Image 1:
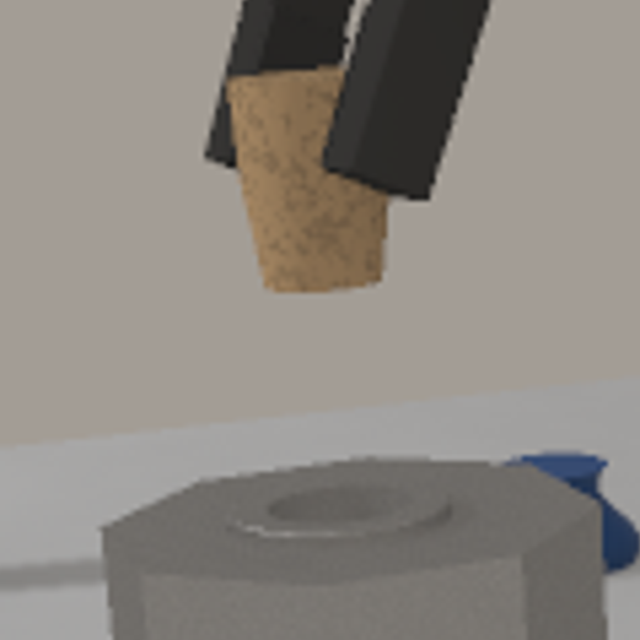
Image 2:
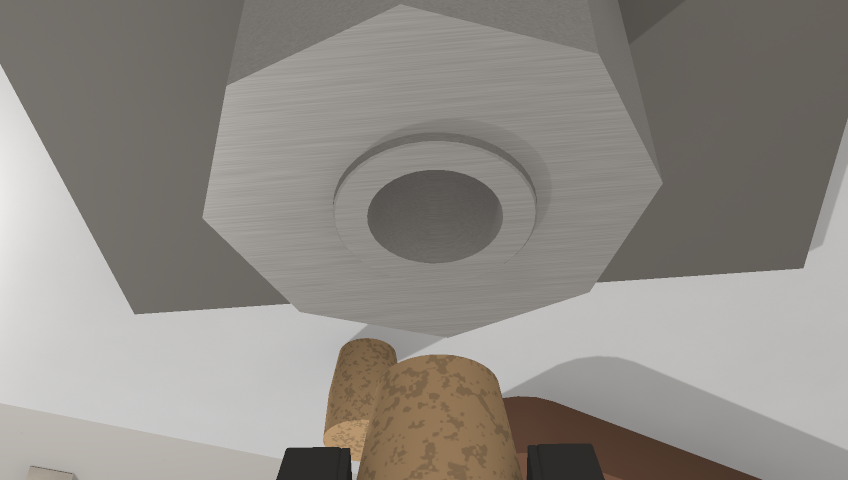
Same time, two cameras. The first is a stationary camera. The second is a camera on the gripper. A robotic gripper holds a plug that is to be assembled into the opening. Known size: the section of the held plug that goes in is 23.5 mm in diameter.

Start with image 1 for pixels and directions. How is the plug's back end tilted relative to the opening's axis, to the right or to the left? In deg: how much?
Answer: 0°
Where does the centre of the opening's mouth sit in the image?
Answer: (340, 504)
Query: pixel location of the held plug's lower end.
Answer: (323, 282)
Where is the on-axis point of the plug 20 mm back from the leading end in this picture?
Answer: (313, 154)
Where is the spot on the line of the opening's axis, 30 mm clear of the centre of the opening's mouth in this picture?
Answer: (326, 318)
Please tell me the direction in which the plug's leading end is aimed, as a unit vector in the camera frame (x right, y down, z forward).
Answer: [0.07, 0.97, 0.25]
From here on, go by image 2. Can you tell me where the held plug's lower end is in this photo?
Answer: (437, 390)
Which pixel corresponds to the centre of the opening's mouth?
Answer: (435, 219)
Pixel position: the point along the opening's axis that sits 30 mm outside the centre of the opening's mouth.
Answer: (437, 359)
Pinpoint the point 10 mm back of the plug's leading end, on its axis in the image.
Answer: (438, 448)
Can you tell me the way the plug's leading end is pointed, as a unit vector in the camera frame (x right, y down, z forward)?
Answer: [0.00, -0.74, 0.67]
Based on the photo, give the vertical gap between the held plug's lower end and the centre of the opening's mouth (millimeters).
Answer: 36
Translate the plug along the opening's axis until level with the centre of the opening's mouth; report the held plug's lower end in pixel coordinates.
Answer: (435, 218)
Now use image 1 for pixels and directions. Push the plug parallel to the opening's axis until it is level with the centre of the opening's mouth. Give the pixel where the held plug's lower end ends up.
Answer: (340, 503)
